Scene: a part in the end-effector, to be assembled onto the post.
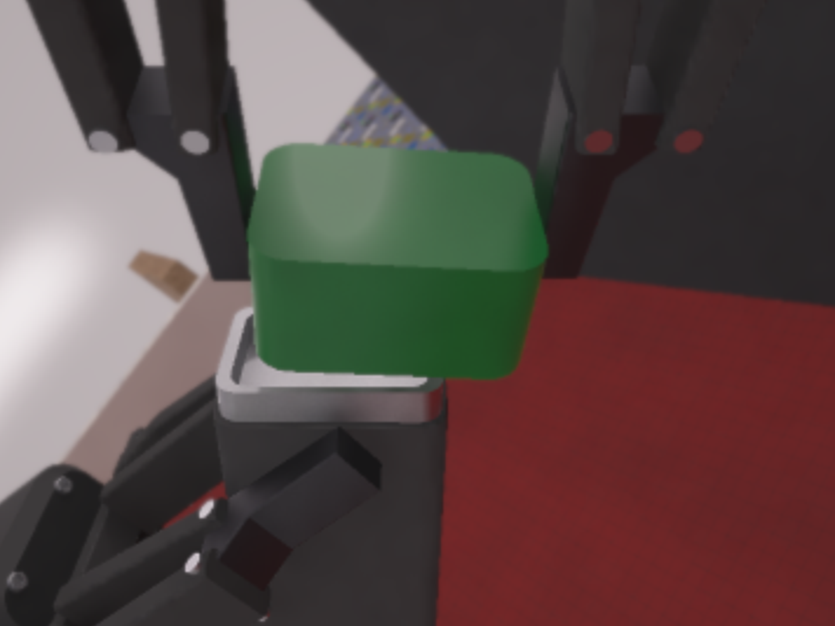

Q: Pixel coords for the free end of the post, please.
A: (333, 346)
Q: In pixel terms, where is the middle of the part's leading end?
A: (388, 310)
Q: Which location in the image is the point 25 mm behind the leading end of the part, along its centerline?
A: (396, 218)
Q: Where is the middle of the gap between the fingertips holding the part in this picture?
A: (395, 254)
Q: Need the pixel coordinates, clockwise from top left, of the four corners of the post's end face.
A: (237, 306), (437, 306), (444, 393), (211, 392)
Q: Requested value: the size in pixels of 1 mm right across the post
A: 4.3
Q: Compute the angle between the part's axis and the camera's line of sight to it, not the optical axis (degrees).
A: 48°
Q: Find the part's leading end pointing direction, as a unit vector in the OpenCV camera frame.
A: [-0.07, 0.74, 0.67]
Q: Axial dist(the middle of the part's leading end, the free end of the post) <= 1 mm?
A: no
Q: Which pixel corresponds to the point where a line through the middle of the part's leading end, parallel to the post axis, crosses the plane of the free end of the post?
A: (388, 355)
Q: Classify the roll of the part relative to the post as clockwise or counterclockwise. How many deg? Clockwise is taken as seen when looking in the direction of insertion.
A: counterclockwise, 1°
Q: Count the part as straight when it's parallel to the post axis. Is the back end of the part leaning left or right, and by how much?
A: Right, 3°
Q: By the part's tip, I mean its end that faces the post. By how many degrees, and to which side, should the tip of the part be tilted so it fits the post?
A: 3° to the right
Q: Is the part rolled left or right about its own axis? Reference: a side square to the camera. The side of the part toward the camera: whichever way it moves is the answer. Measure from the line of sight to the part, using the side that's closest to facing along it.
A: right
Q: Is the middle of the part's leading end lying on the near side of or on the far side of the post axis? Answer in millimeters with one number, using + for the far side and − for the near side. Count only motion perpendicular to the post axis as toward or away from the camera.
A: -4.2
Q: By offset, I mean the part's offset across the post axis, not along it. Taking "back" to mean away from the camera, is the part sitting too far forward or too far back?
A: too far forward
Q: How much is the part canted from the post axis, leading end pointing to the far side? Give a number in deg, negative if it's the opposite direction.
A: 10
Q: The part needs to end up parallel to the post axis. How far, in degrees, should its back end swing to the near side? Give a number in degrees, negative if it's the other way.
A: -10
